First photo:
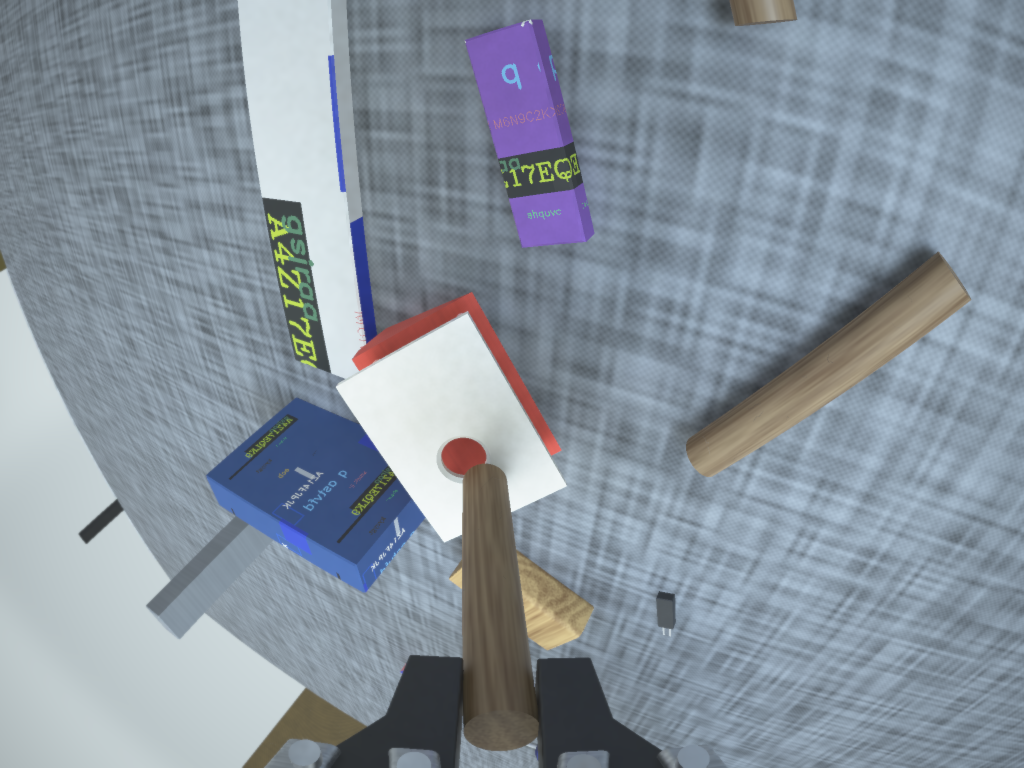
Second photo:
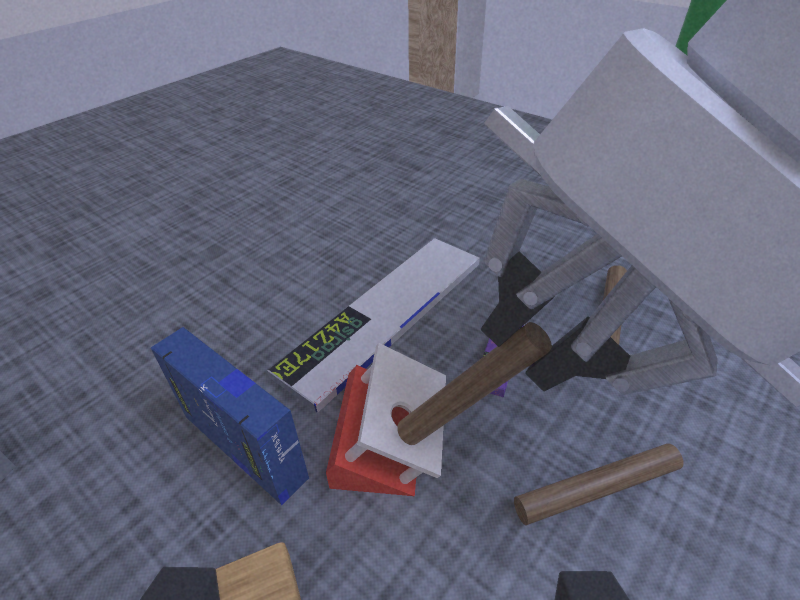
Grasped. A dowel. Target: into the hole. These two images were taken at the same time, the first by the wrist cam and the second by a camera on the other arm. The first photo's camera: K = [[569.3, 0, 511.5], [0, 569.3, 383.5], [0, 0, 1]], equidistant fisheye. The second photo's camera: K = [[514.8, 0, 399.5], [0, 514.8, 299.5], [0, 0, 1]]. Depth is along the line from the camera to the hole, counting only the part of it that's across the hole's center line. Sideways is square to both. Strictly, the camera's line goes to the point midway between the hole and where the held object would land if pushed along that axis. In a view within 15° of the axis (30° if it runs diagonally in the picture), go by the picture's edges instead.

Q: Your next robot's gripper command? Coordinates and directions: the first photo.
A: Tilt the dowel's tail end 2 deg left, pivoting on its leading end. Move the dowel 6.0 mm left and 5.6 mm toward the camera. Then slide it straight in.
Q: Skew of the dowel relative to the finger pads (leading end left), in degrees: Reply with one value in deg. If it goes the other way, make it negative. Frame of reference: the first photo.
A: +4
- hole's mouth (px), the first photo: (463, 460)
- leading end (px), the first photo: (484, 483)
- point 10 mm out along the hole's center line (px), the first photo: (461, 479)
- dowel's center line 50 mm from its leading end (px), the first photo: (493, 613)
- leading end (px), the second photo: (409, 431)
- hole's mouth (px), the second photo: (404, 416)
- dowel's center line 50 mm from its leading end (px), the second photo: (484, 376)
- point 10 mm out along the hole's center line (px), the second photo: (416, 405)
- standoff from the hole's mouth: 1.8 mm
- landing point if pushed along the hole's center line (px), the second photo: (406, 433)
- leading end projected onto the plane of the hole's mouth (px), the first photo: (484, 479)
